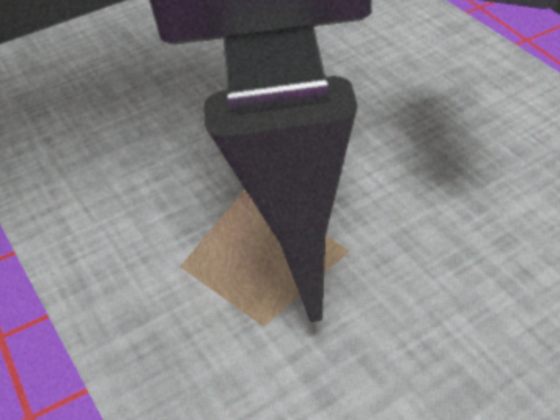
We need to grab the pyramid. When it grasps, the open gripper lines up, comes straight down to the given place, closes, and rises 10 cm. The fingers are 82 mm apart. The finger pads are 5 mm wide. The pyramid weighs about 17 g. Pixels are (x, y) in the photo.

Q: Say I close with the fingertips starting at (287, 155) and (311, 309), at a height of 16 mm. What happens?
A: It slips out of the fingers as they lift.
